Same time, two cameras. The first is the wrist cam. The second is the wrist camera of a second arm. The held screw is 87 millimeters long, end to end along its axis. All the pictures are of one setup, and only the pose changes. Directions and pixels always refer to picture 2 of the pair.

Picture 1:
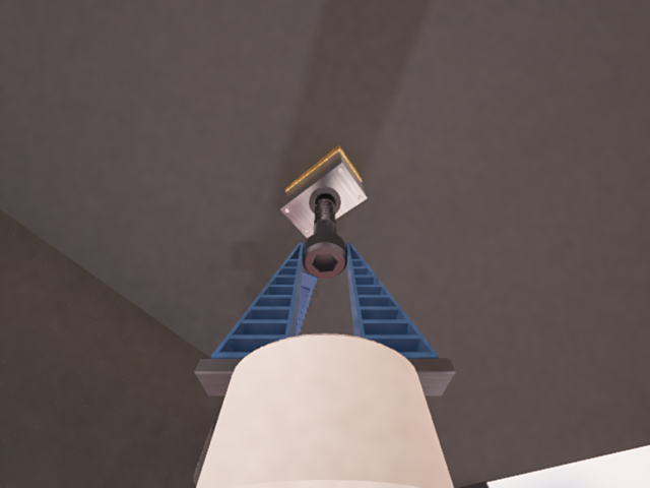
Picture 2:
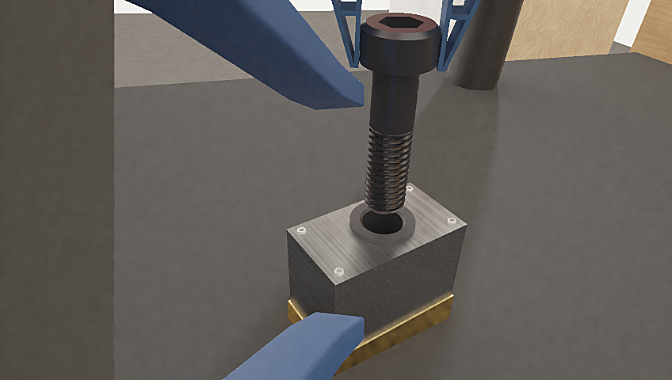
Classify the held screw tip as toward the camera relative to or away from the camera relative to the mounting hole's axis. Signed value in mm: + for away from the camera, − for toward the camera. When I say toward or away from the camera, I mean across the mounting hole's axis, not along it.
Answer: 0.0
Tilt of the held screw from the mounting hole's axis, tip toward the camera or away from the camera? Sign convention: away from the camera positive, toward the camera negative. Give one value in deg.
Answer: 0
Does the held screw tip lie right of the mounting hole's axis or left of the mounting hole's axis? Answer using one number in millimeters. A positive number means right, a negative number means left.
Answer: 0.0
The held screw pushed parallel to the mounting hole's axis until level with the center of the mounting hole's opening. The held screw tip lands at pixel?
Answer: (382, 219)
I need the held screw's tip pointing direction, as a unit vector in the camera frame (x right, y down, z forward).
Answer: [-0.01, 0.82, 0.58]

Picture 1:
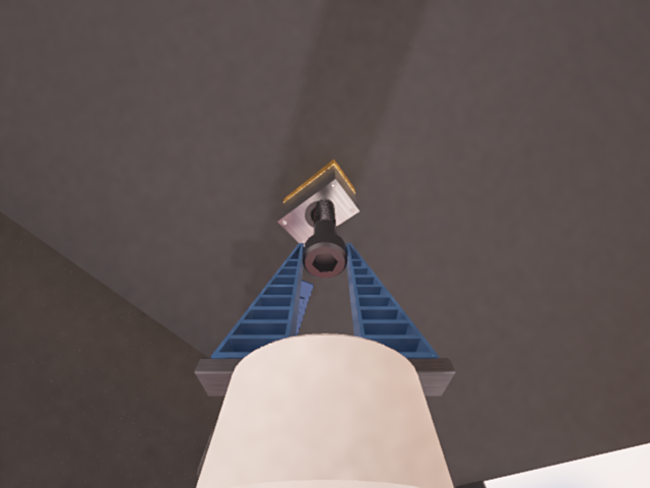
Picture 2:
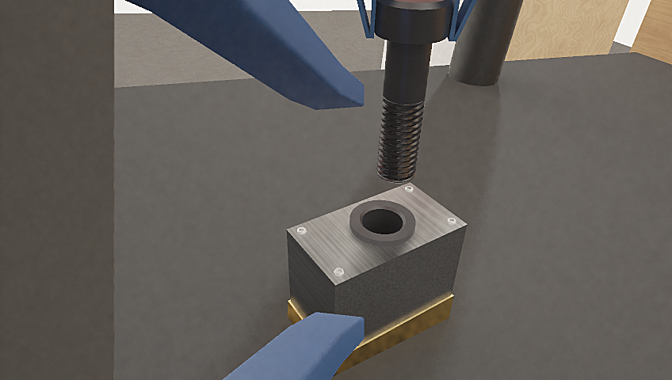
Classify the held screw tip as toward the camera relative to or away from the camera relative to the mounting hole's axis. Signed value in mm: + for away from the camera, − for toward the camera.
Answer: +18.0
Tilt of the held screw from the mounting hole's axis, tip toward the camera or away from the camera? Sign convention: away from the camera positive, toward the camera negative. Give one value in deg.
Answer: 0
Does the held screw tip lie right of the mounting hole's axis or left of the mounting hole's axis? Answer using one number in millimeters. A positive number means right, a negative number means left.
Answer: +4.2
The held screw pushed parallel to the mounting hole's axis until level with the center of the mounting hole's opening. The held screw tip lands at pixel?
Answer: (392, 199)
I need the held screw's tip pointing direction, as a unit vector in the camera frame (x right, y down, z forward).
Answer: [-0.01, 0.82, 0.58]

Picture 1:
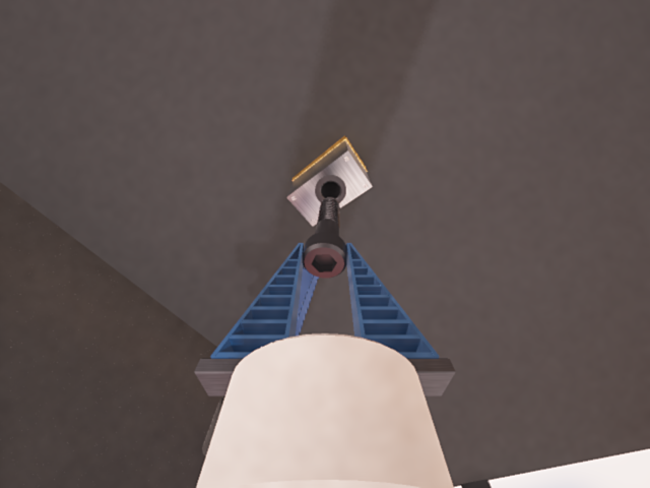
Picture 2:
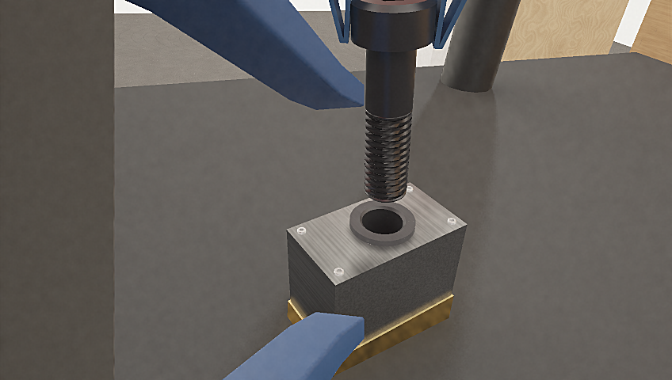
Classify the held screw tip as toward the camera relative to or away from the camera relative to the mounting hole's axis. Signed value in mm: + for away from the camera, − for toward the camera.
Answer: -6.5
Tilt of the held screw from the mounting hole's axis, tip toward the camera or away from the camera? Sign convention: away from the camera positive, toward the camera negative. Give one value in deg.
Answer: +1
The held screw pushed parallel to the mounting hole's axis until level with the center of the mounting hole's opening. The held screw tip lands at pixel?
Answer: (381, 227)
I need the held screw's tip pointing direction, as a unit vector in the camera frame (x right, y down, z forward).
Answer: [0.03, 0.81, 0.59]

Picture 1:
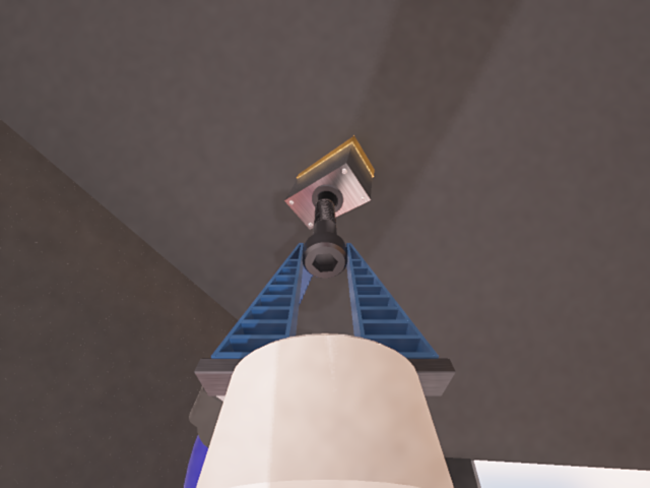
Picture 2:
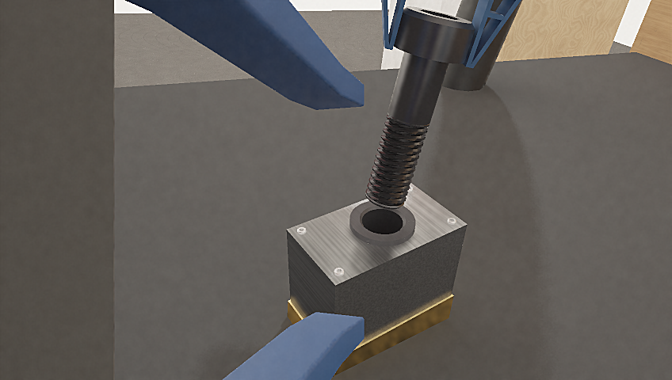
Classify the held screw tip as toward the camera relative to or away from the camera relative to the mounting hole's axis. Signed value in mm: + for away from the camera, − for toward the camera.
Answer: -0.3
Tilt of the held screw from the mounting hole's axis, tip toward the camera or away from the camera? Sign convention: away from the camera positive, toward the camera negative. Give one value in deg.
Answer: -10
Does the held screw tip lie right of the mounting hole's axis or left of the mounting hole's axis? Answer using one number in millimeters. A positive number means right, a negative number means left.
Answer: 0.0
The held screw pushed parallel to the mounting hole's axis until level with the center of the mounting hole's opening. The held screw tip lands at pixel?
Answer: (382, 219)
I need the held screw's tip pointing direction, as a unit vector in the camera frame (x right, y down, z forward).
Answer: [-0.21, 0.87, 0.45]

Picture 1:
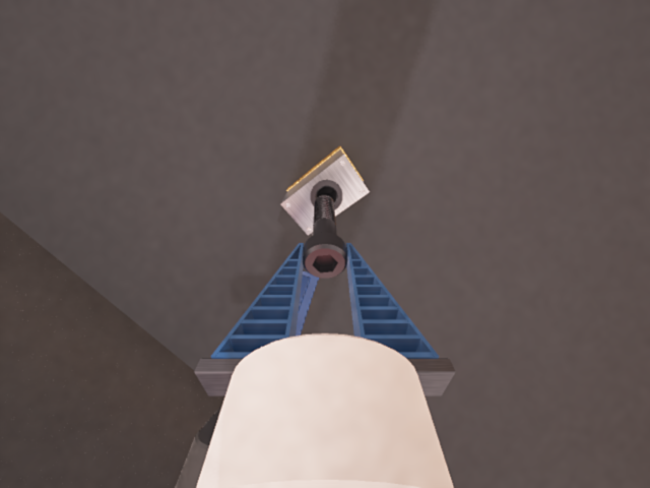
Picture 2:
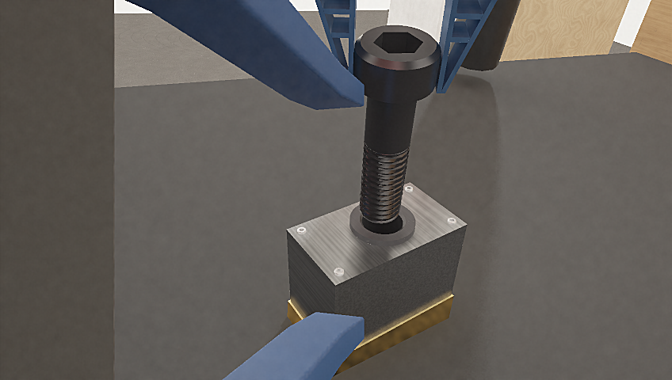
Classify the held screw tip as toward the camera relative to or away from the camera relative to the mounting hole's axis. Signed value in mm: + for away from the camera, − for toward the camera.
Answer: -4.4
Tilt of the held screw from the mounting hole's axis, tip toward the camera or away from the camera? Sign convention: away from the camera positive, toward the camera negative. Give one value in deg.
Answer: +9
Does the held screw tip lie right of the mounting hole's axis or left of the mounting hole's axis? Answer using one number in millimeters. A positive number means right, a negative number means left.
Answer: -2.0
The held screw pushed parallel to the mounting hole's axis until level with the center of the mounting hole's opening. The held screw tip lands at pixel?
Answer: (378, 224)
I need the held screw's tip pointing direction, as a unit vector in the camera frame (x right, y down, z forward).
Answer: [-0.01, 0.71, 0.70]
